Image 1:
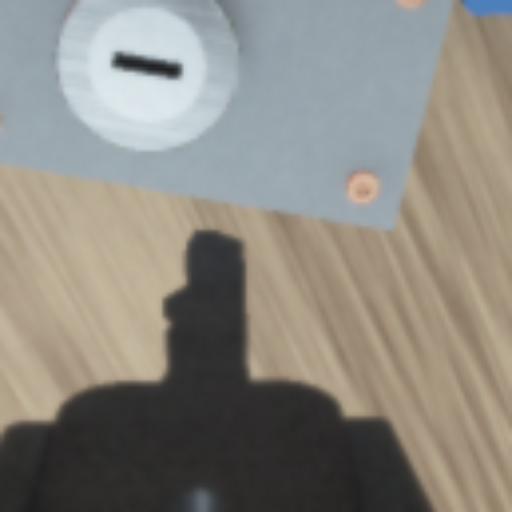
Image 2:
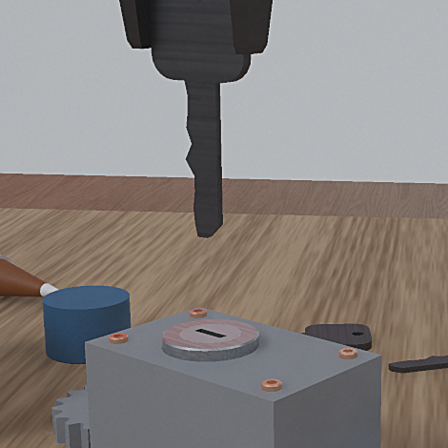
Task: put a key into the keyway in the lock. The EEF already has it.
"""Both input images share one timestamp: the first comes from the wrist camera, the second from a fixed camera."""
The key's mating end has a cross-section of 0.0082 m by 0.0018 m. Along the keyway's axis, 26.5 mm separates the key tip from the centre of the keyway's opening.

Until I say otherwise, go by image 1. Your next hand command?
Twist the key 11° clockwise, as seen from its back end. Shift the key 8.4 mm left and 10.4 mm closer to the camera. Then guide it straight in.
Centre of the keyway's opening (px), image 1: (147, 65)
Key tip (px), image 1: (205, 238)
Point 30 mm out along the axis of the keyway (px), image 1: (132, 149)
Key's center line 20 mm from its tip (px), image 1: (203, 323)
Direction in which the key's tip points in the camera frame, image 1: [-0.02, -0.46, 0.89]
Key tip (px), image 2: (204, 236)
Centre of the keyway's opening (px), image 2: (210, 333)
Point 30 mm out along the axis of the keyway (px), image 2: (207, 207)
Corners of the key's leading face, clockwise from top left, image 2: (197, 236), (202, 235), (212, 236), (207, 238)
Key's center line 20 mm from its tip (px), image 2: (202, 144)
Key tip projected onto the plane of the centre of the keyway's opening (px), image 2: (208, 352)
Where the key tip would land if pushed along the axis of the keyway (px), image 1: (208, 154)

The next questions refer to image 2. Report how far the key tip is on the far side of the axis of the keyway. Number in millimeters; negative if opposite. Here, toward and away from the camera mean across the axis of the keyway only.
-13.4

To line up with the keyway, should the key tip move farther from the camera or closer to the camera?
Farther
